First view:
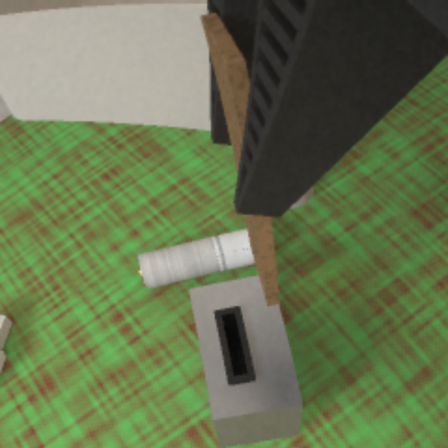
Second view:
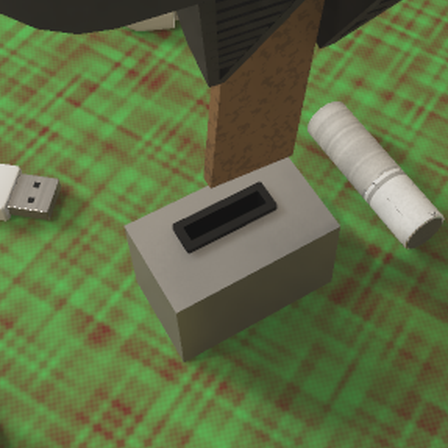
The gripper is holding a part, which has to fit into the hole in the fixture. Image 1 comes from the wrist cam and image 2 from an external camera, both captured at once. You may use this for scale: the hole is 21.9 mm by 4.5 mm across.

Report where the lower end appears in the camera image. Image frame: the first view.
x=264, y=274
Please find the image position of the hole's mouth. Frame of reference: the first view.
x=234, y=343
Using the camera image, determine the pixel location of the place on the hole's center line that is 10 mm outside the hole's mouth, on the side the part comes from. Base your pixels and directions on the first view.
x=231, y=328
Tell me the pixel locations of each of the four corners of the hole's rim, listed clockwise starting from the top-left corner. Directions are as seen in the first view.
x=221, y=315, x=234, y=312, x=247, y=373, x=233, y=376
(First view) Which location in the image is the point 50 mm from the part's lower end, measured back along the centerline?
x=239, y=117
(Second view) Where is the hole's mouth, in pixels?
x=225, y=214
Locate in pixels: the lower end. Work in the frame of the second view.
x=248, y=166
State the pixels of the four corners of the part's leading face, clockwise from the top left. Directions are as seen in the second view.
x=203, y=178, x=284, y=145, x=292, y=155, x=210, y=189
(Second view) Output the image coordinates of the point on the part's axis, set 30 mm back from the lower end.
x=263, y=68
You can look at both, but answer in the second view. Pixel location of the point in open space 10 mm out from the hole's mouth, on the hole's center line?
x=224, y=193
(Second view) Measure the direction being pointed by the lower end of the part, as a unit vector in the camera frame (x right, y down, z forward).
[-0.13, 0.62, 0.77]
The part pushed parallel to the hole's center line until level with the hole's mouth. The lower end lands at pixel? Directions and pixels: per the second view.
x=248, y=247
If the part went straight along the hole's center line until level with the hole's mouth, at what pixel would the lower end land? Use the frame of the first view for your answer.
x=268, y=336
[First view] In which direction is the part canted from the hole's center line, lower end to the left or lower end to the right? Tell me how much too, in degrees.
right, 1°
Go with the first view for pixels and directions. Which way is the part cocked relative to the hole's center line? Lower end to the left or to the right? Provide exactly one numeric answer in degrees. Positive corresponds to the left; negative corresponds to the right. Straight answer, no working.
-1
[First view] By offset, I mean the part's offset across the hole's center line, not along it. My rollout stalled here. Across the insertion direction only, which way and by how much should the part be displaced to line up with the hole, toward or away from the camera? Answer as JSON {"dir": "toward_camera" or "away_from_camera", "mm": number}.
{"dir": "toward_camera", "mm": 2}
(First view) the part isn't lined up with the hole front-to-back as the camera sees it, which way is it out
back, away from the camera
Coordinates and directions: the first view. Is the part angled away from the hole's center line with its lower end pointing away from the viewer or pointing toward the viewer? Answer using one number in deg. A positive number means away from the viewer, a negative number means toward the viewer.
-6
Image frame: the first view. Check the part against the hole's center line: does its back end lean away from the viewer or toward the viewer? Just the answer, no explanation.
away
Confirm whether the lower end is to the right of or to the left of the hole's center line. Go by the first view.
right
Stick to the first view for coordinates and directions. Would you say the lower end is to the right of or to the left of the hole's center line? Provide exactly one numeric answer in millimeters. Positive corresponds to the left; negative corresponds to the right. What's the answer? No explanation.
-11
